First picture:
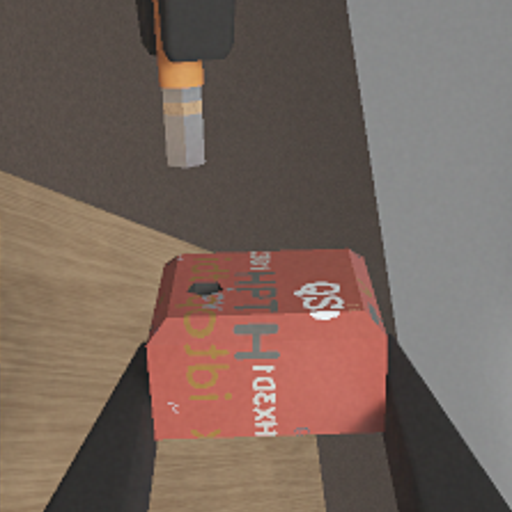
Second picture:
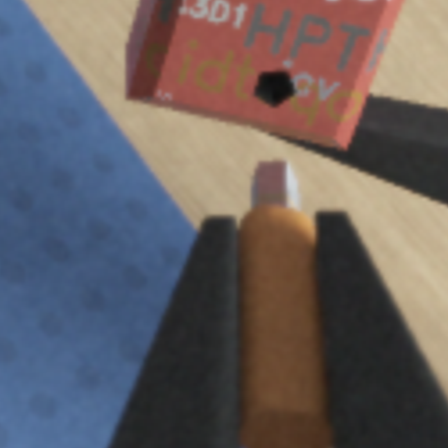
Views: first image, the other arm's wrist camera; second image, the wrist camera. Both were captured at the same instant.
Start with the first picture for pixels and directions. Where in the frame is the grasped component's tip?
(186, 163)
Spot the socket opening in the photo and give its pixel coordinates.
(205, 288)
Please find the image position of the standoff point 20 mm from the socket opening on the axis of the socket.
(195, 138)
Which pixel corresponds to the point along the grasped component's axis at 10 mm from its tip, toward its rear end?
(181, 82)
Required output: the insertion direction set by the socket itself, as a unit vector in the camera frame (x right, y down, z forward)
[0.04, 0.91, 0.42]
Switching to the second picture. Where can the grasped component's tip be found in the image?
(273, 176)
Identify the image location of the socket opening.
(274, 87)
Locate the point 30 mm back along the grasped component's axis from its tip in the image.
(282, 368)
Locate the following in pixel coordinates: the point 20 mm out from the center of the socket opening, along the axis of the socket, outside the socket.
(293, 186)
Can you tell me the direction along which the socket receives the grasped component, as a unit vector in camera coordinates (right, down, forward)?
[-0.05, -0.50, 0.86]
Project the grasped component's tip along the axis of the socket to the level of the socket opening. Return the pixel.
(259, 96)
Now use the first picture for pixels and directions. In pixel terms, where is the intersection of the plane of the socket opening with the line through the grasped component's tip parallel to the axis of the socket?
(194, 285)
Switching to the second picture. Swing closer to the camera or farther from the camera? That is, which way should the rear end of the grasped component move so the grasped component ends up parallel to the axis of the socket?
Farther
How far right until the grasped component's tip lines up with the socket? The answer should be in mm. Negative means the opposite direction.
2
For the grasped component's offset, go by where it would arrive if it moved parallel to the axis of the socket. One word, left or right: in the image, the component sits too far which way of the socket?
left
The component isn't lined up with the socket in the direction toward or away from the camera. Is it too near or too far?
Too far
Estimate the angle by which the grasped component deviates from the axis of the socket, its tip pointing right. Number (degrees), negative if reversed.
3
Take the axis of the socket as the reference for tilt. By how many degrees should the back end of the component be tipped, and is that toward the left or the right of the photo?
3°, toward the right.
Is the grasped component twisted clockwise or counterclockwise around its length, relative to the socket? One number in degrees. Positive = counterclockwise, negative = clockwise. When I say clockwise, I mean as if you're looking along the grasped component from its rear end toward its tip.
6
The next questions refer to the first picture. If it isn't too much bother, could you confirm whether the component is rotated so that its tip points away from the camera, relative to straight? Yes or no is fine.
No
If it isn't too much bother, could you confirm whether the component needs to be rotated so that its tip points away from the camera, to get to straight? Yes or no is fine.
Yes
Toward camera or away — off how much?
1 mm away from the camera.
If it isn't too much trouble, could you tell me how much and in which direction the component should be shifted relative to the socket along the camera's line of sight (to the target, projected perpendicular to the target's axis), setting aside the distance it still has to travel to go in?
1 mm toward the camera
